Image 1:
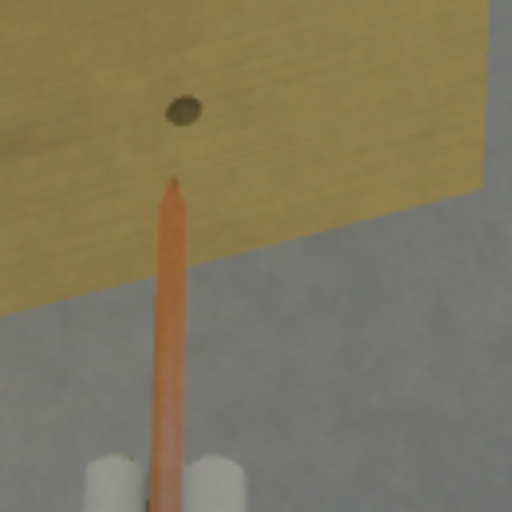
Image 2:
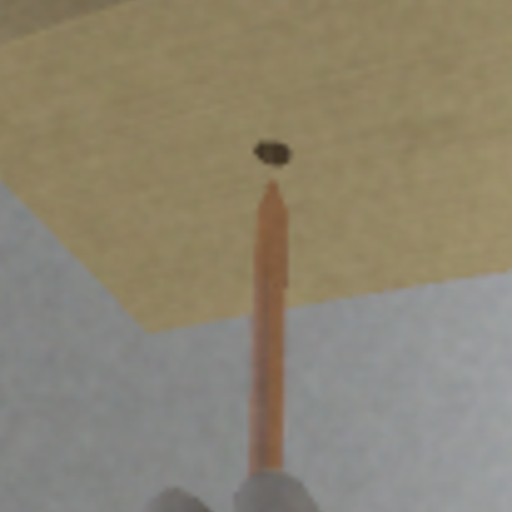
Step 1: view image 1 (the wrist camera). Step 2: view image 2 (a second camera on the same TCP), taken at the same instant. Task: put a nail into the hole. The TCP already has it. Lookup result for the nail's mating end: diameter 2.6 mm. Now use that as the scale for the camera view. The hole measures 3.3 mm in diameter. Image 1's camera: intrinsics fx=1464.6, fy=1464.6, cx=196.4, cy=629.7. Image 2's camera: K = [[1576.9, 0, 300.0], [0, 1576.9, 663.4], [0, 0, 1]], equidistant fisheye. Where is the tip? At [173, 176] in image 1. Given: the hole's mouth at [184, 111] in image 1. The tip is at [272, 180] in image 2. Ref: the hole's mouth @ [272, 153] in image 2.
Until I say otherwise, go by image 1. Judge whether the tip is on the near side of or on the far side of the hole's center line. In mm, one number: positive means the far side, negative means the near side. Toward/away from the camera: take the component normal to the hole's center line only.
2
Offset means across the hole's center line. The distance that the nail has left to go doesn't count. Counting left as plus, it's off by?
2 mm
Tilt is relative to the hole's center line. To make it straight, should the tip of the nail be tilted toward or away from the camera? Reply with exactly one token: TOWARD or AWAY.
TOWARD
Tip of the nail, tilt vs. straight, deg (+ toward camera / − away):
-2°
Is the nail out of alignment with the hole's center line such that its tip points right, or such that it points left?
Right
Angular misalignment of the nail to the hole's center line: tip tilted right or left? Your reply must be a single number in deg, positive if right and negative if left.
12
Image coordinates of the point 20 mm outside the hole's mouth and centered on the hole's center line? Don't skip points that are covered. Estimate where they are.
[233, 288]
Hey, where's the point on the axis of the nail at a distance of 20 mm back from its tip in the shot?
[169, 363]
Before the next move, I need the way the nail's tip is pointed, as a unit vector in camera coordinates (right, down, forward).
[0.01, -0.89, 0.46]
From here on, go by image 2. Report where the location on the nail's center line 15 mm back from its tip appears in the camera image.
[269, 319]
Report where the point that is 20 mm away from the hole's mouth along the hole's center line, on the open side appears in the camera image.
[218, 339]
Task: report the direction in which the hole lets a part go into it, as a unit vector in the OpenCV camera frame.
[0.20, -0.90, 0.39]
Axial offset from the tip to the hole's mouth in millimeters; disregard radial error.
5 mm
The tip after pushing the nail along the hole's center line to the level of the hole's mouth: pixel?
[286, 134]
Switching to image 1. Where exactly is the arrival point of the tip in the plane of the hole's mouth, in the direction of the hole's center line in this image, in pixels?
[161, 133]
